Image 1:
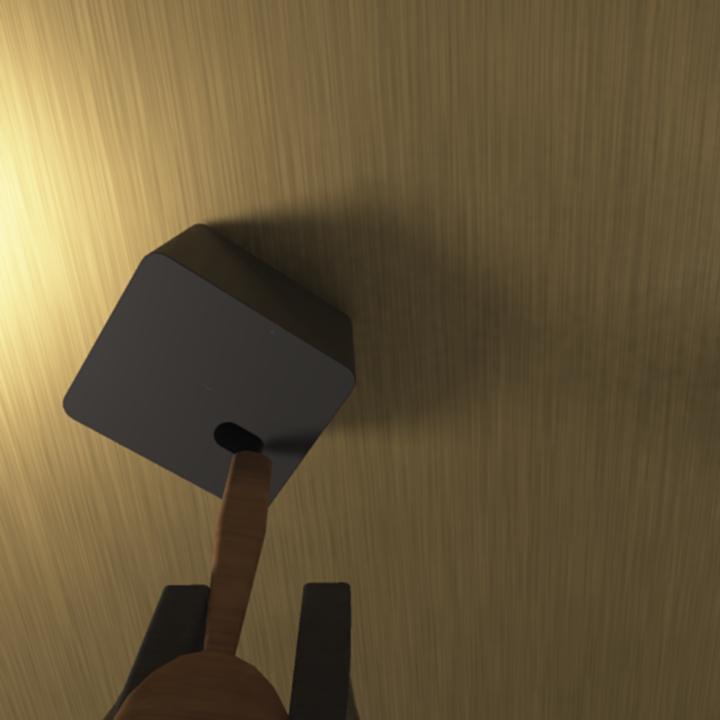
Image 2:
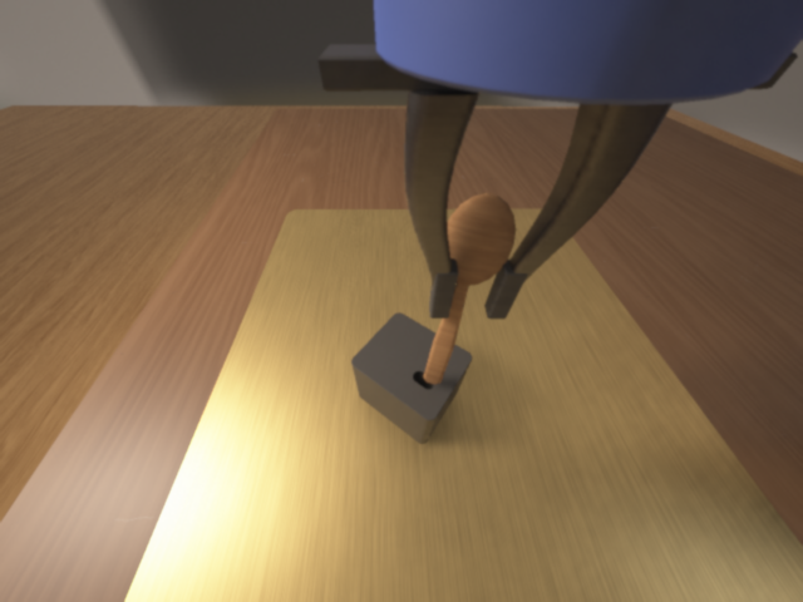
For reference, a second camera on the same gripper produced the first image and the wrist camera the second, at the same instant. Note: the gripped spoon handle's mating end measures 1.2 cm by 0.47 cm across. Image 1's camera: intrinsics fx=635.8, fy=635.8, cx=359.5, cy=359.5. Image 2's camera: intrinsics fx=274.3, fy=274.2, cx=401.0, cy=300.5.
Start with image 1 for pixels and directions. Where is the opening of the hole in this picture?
[239, 441]
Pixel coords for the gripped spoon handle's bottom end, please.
[253, 456]
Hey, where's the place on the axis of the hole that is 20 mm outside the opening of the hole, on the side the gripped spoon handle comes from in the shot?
[228, 474]
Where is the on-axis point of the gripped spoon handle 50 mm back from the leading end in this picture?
[238, 543]
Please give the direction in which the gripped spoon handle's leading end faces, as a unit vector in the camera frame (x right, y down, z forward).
[-0.09, -0.25, 0.96]
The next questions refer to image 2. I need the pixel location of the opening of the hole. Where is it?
[423, 379]
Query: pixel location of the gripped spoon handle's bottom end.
[431, 381]
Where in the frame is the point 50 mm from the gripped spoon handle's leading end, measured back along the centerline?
[446, 334]
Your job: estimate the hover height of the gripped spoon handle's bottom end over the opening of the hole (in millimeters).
4 mm
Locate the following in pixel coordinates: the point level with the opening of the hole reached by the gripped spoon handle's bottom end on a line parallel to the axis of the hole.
[430, 384]
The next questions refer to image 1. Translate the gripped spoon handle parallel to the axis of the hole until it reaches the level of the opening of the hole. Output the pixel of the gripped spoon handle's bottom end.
[255, 449]
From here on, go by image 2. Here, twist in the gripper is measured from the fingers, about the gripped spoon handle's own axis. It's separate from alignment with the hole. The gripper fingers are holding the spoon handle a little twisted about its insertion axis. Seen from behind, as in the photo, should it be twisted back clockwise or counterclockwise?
Counterclockwise
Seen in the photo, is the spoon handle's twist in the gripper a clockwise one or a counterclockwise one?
It's a clockwise twist.
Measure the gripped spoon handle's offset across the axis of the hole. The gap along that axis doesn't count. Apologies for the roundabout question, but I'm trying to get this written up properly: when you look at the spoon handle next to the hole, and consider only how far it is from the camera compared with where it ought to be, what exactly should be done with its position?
Move it farther from the camera
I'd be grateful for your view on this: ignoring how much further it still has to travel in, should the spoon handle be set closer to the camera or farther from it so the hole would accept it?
farther
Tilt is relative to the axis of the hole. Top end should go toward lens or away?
toward
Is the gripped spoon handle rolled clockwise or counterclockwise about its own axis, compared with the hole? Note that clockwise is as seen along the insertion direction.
counterclockwise
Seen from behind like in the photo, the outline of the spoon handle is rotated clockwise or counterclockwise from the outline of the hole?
counterclockwise
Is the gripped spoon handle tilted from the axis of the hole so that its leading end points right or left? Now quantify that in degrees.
left, 2°
